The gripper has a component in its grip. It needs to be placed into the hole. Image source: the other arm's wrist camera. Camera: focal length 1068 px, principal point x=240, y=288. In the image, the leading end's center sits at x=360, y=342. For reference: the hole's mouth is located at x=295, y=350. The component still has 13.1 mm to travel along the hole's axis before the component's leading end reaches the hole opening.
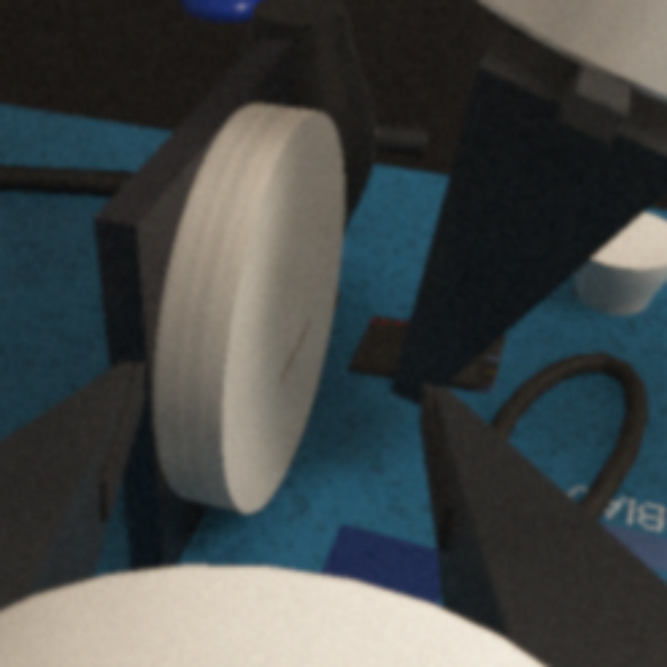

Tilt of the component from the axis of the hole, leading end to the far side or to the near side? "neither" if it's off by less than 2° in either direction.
neither

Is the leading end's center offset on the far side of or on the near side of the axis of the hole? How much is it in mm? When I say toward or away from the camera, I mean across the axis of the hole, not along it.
Unclear from this view: somewhere between 2 mm to the near side and 10 mm to the far side. I'd look again from closer, or from another side.

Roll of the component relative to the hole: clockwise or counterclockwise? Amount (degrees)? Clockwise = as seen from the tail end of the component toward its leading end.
6° clockwise

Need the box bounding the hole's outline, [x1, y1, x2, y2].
[279, 314, 311, 389]

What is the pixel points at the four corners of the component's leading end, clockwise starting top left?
x=372, y=315, x=371, y=322, x=348, y=372, x=348, y=364

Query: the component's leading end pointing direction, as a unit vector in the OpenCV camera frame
[-0.95, -0.13, 0.30]

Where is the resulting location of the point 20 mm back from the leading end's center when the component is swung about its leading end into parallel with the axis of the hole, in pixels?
x=445, y=359

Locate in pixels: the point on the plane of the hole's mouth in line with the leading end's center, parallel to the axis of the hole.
x=307, y=332
